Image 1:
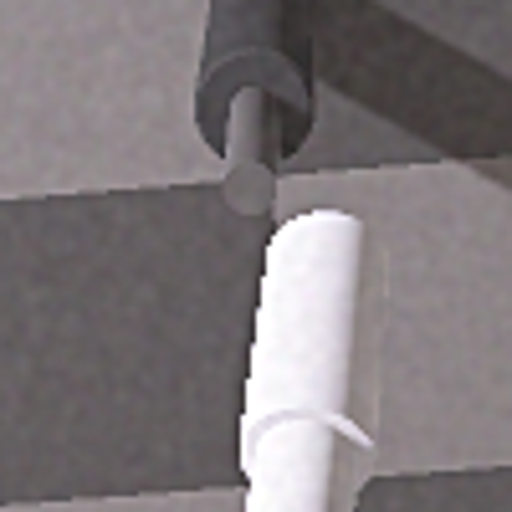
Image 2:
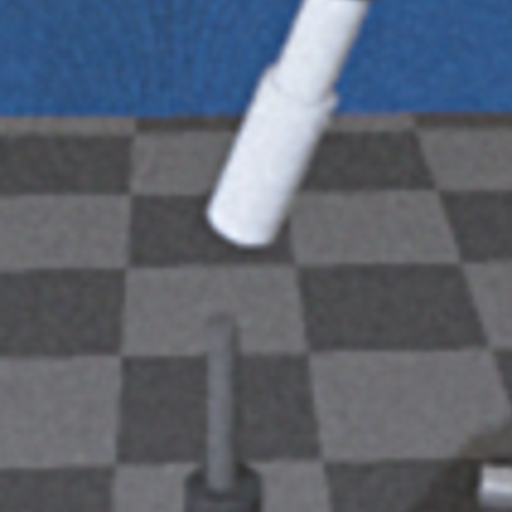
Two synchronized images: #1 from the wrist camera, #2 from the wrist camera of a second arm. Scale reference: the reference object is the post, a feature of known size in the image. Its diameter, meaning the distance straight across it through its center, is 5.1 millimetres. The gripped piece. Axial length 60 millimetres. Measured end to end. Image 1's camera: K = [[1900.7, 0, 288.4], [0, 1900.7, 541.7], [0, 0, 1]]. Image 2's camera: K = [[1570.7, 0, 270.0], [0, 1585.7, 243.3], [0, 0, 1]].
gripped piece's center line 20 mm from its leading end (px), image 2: (290, 112)
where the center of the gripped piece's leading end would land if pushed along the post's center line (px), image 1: (326, 215)

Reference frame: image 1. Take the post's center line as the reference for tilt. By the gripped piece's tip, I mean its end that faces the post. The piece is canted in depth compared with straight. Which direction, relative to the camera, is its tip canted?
Toward the camera
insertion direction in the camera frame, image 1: [0.00, -0.45, 0.89]
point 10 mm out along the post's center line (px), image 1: (248, 221)

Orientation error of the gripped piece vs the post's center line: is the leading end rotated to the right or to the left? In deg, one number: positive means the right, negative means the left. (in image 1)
5

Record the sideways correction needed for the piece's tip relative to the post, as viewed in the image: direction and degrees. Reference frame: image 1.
Left, 5°
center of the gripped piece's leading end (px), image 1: (329, 259)
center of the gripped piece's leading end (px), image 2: (242, 223)

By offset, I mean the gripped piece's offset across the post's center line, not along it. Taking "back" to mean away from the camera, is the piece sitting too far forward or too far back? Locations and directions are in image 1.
too far back

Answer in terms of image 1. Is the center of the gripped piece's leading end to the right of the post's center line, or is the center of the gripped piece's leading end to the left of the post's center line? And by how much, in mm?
right, 7 mm

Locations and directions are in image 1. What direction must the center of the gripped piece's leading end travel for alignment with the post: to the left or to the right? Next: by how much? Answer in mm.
left, 7 mm
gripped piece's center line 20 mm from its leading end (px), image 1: (311, 418)
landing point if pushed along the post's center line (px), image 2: (242, 298)
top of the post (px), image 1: (250, 188)
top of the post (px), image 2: (223, 321)

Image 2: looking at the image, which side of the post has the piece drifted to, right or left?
right

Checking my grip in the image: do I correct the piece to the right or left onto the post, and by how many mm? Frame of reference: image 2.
Left, 3 mm
